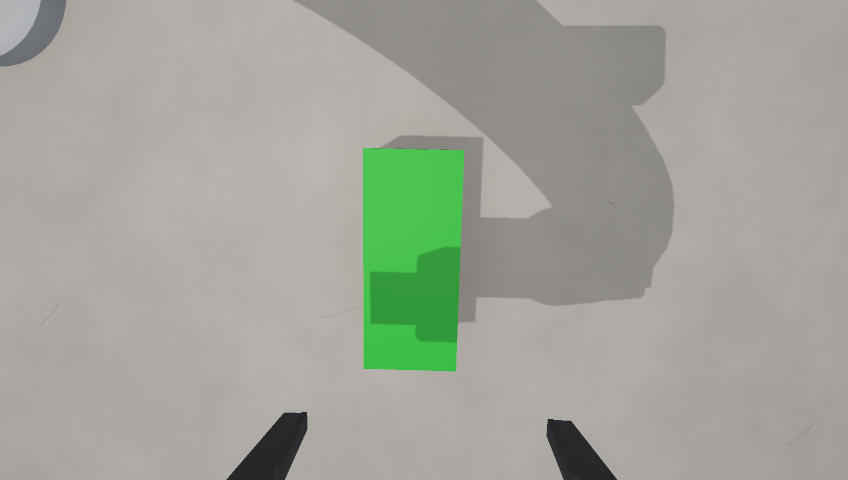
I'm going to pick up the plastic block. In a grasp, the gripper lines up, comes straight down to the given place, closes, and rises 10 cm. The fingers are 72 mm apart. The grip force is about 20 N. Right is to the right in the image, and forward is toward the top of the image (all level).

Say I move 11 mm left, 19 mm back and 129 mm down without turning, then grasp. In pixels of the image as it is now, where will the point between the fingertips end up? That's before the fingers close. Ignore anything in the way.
(410, 325)

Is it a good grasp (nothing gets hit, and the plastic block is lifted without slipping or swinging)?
Yes.

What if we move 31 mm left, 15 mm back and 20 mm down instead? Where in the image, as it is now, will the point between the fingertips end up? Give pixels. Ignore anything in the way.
(338, 429)

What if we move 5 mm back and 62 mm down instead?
(428, 353)
